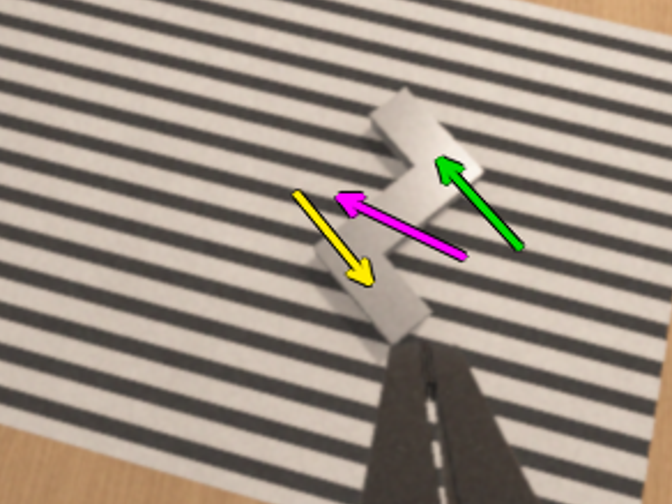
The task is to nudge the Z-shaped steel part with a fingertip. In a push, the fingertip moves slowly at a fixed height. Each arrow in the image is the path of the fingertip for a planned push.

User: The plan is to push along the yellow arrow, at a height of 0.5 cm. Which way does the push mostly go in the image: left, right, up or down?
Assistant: down

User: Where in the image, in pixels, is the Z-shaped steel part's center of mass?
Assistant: (398, 213)

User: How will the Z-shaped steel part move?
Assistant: It slides, and turns counterclockwise by about 35° (seen from above).
